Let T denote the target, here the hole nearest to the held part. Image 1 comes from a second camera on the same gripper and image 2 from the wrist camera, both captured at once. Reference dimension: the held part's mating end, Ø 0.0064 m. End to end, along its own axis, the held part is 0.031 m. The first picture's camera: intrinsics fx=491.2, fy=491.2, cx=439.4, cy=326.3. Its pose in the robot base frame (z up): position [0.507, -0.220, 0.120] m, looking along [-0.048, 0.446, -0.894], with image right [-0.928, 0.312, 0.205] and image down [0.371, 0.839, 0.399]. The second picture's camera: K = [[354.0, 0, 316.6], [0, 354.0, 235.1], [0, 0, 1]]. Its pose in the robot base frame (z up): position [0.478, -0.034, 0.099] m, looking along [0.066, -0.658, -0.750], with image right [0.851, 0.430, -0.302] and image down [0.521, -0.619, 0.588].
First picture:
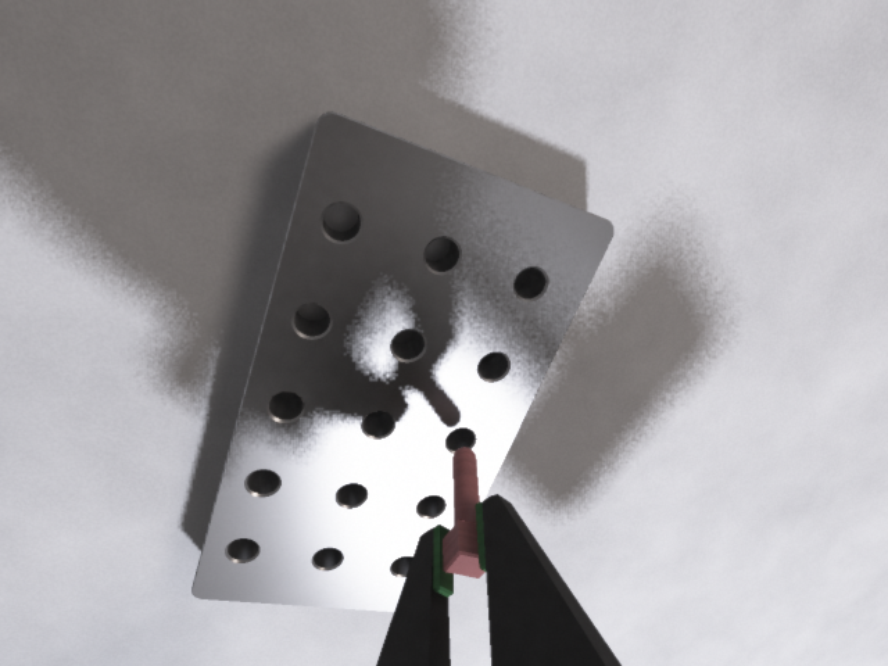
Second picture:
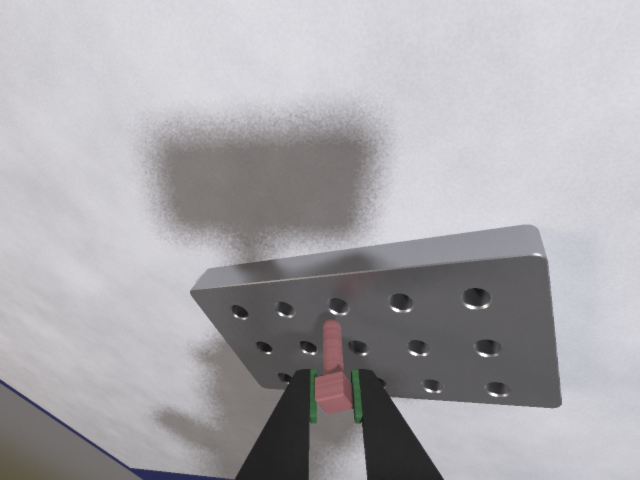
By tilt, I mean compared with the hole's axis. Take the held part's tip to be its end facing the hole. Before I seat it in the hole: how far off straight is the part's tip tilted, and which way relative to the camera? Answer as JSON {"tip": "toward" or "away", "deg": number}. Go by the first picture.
{"tip": "toward", "deg": 9}
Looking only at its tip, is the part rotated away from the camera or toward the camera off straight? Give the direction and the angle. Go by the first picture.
Toward the camera, 9°
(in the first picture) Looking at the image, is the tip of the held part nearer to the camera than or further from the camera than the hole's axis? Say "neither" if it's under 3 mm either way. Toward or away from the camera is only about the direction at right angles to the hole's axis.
neither
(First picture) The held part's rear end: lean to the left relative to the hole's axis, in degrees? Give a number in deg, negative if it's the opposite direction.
15
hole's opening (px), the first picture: (460, 441)
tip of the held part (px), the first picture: (464, 450)
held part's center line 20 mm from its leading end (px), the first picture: (467, 520)
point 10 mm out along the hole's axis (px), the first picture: (470, 464)
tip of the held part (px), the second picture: (331, 321)
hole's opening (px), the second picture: (337, 306)
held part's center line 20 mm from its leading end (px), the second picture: (333, 371)
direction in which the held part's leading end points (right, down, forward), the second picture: [0.00, -0.60, 0.80]
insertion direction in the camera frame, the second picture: [0.30, -0.59, 0.75]
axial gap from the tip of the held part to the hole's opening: 0.58 cm
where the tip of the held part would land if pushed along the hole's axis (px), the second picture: (335, 309)
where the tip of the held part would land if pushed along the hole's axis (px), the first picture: (458, 436)
